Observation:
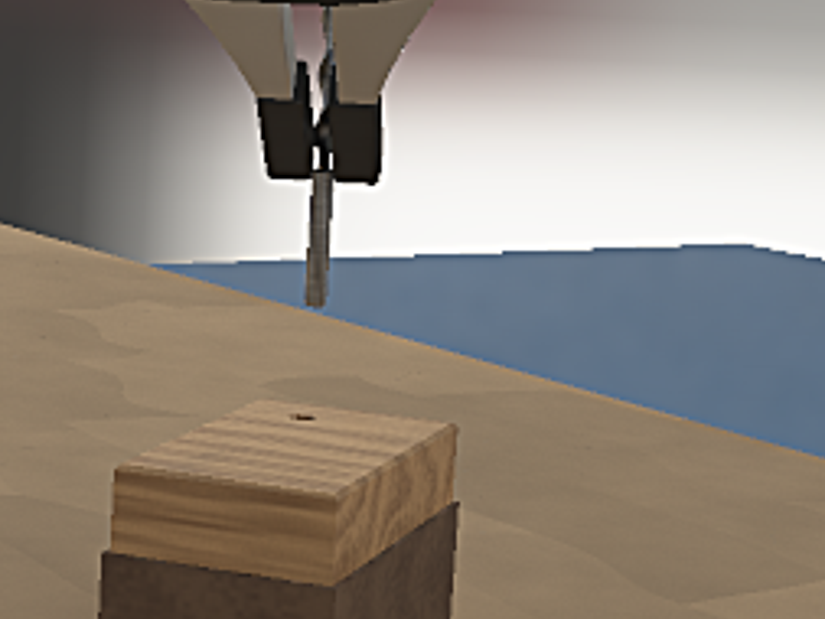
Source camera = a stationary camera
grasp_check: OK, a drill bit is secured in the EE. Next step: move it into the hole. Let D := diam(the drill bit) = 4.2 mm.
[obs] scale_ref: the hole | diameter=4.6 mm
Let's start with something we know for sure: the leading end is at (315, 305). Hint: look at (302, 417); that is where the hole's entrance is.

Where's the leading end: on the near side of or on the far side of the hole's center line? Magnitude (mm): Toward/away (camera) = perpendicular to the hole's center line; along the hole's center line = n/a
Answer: Unclear from this view: somewhere between 6.0 mm to the near side and 8.0 mm to the far side. A closer look or another angle would help.
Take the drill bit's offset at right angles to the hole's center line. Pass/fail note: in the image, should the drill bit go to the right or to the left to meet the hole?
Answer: To the left
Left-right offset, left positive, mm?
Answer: -1.0 mm
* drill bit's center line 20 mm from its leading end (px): (321, 198)
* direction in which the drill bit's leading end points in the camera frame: [-0.04, 0.98, 0.19]
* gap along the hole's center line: 21.1 mm
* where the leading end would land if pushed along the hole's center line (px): (307, 417)
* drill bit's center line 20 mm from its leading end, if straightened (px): (321, 198)
